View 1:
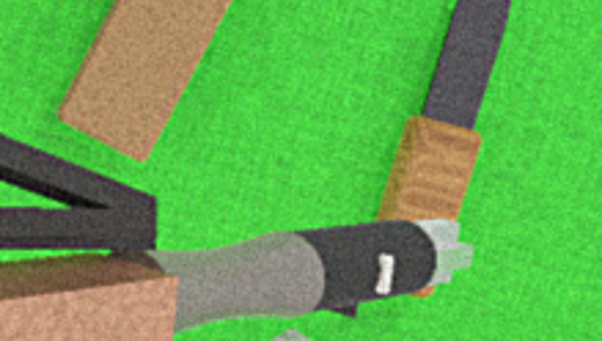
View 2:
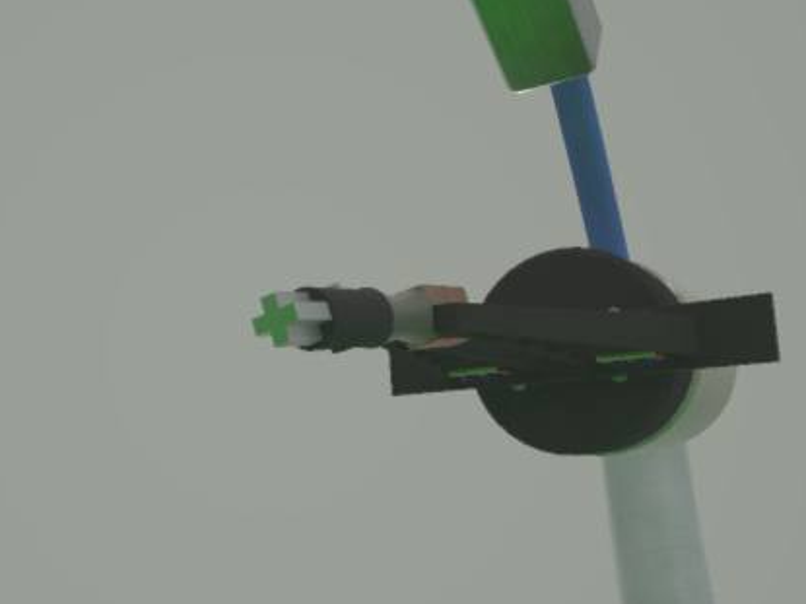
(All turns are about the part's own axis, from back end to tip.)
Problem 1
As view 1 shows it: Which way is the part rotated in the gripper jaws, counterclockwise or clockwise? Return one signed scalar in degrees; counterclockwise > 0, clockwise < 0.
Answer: -12.0
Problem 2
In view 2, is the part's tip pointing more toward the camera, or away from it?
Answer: Toward
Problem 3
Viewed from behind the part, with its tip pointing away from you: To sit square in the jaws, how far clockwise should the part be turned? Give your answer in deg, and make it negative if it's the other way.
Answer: -12.0
